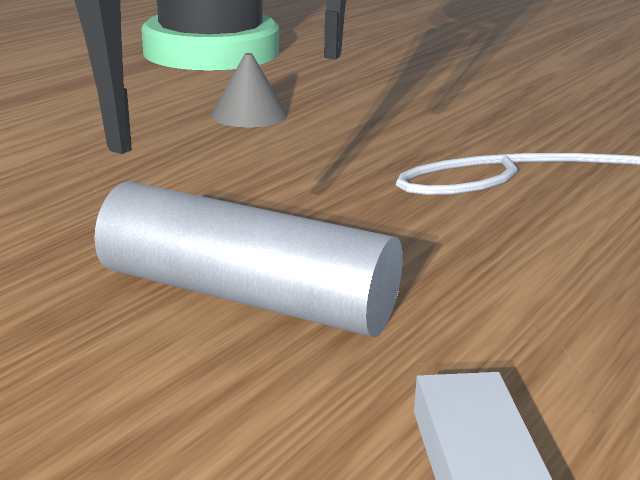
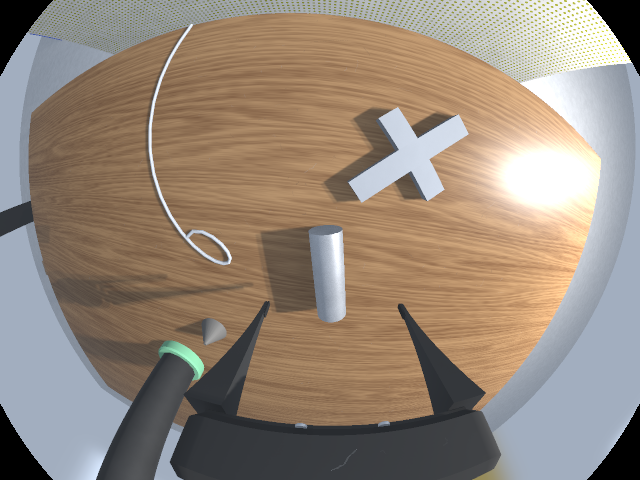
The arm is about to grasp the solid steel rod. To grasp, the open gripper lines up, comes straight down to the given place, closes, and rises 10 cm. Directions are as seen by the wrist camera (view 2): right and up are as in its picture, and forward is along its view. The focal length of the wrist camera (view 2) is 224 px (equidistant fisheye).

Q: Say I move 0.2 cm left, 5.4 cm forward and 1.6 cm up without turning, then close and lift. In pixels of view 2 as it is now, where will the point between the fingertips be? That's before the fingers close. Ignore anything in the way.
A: (329, 275)

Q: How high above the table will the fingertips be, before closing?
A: 1.5 cm

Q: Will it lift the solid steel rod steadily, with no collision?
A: Yes.

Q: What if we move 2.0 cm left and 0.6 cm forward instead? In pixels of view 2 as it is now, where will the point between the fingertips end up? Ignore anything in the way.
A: (309, 304)

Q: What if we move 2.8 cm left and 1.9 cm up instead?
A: (298, 282)
